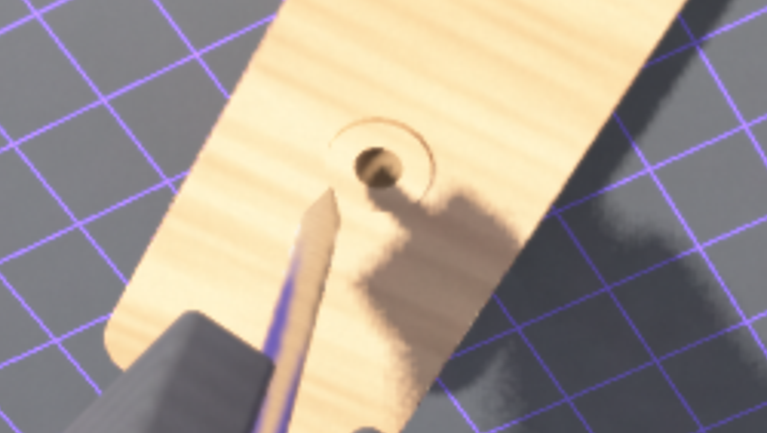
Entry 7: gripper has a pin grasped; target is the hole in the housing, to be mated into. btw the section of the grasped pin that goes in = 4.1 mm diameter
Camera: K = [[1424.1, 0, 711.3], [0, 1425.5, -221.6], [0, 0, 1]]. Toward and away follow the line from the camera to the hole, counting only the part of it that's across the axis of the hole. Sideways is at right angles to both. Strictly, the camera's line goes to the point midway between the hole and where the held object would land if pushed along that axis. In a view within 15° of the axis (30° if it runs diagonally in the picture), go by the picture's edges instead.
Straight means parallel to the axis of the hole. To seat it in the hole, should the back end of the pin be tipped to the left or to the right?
left
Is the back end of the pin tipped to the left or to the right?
right
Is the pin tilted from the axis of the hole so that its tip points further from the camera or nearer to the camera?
further
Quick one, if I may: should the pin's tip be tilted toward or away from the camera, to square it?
Toward
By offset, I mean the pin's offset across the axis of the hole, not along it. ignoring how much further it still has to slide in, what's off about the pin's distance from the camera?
it's too close
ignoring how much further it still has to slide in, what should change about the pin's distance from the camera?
make it farther
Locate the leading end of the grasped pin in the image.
[330, 188]
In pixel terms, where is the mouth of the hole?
[378, 168]
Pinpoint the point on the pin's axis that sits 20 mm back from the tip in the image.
[296, 307]
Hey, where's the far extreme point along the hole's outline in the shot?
[371, 187]
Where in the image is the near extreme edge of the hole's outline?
[385, 148]
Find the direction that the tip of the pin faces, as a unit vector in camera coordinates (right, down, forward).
[-0.10, -0.27, 0.96]
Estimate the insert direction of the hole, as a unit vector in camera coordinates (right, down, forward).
[-0.02, -0.34, 0.94]
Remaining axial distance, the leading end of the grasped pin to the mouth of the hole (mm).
8 mm
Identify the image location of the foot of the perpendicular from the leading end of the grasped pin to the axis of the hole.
[364, 211]
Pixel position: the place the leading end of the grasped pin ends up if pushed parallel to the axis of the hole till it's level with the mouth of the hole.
[346, 146]
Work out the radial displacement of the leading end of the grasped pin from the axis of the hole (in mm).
4
